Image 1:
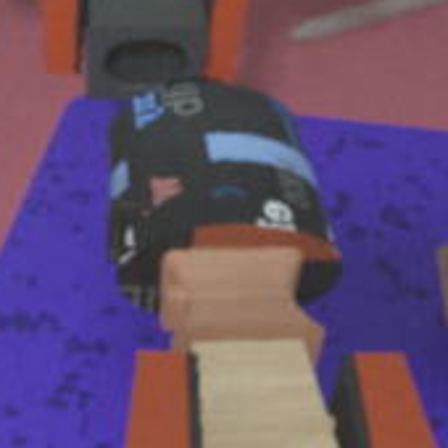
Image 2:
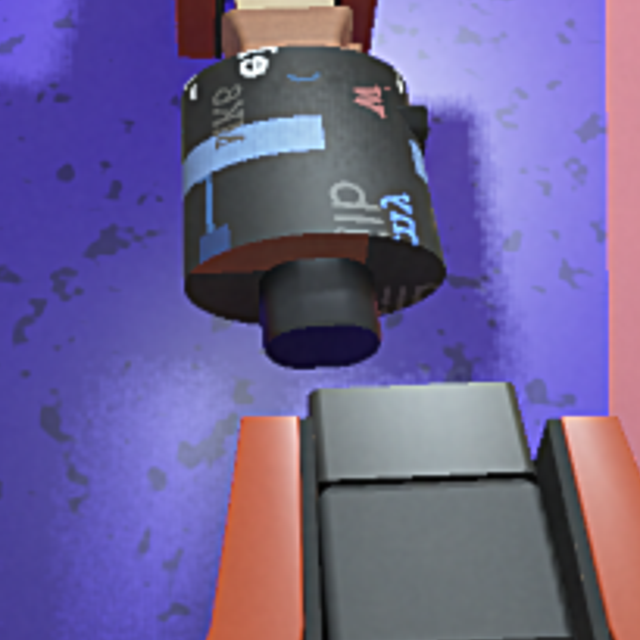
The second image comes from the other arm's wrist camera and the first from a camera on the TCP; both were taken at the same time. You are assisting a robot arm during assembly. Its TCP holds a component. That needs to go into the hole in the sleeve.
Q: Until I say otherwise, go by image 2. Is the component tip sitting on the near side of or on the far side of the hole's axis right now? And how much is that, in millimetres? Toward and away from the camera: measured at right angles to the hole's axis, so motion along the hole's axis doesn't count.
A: near side, 2 mm
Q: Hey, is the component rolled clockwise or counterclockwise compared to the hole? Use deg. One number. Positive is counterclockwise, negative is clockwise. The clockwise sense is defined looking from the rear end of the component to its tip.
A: +1
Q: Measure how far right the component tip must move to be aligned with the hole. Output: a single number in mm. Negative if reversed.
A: +7
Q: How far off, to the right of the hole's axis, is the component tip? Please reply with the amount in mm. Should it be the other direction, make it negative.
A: -7
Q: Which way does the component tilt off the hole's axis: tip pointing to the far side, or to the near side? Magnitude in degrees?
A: far side, 5°
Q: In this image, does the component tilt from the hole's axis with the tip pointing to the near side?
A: no
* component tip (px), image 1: (195, 98)
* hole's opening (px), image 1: (145, 64)
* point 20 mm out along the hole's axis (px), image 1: (152, 152)
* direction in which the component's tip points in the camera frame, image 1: [-0.07, -0.57, 0.82]
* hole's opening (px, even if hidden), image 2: (405, 431)
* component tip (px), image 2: (323, 347)
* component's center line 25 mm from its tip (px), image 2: (302, 162)
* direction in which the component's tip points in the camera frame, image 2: [0.07, 0.70, -0.71]
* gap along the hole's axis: 9 mm
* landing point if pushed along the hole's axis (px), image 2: (331, 428)
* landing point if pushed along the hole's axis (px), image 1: (190, 60)
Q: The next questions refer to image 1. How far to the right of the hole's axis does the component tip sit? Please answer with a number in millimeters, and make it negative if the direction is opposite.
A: +7
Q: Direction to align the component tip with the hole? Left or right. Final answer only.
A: left
